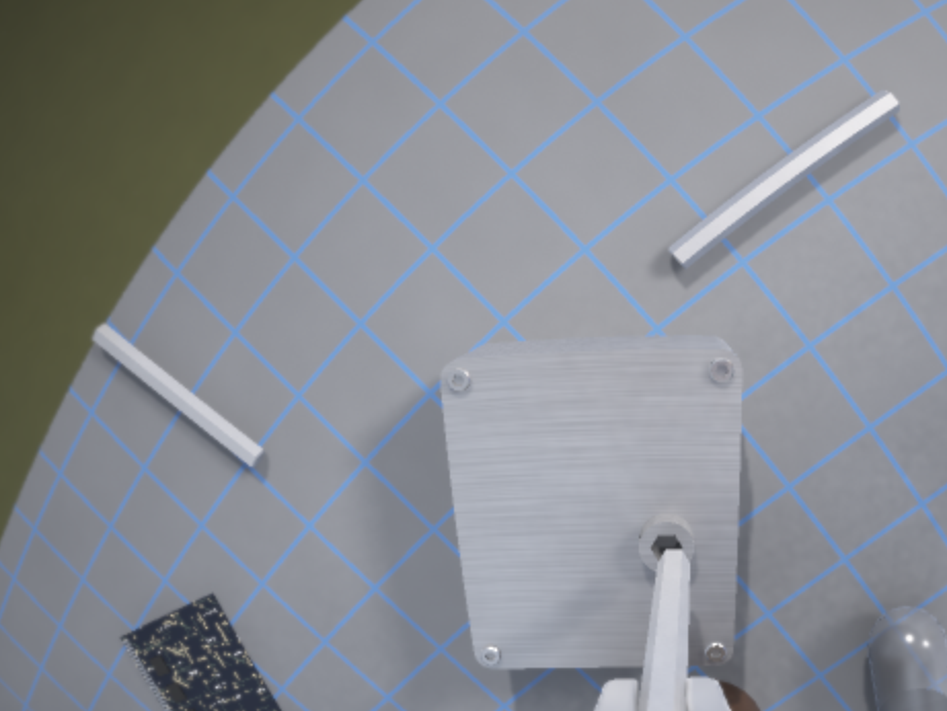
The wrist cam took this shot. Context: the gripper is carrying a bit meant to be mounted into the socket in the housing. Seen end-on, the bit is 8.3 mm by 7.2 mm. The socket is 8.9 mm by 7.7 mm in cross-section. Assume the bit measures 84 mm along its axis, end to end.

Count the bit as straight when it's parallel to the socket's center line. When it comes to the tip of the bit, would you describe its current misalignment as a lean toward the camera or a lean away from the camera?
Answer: Away

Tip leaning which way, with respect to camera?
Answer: Away from the camera.

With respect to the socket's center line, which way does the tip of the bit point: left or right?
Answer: right

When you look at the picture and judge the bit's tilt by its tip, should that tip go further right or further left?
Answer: The tip should go further left.

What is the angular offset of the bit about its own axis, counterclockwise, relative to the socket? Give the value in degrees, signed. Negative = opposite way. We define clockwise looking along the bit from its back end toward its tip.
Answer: 0

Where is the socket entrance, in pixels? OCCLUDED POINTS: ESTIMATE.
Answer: (666, 548)

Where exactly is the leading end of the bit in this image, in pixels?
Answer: (673, 562)

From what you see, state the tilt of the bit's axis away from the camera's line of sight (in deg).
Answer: 20

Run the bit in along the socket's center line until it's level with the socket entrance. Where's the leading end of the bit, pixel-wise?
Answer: (673, 545)

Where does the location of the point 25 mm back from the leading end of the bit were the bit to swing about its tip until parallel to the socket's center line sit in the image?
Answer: (675, 605)

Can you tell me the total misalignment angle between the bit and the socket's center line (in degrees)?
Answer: 4
